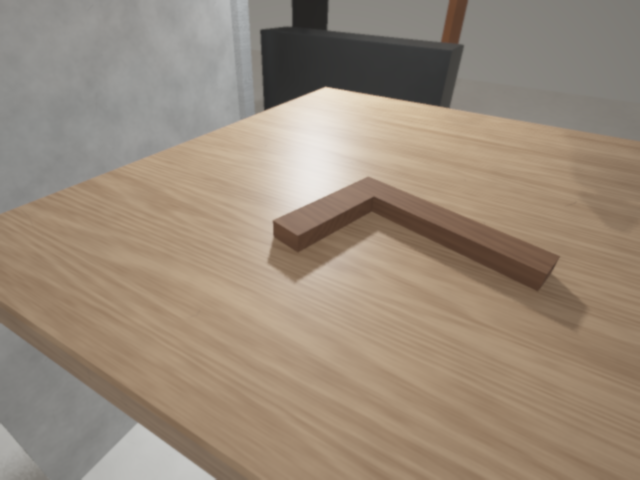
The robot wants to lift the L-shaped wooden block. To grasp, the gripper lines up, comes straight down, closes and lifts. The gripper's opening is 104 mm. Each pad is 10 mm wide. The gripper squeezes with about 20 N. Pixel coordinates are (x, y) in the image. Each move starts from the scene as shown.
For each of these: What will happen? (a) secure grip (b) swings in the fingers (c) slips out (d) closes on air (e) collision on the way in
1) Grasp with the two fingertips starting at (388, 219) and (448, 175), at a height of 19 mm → d
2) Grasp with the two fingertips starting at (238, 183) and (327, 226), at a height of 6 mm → e
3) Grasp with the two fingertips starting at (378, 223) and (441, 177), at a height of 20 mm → d
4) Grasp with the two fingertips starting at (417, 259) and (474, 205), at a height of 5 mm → a
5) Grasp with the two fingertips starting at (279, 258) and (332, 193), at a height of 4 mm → c
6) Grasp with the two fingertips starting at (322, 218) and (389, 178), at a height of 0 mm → e
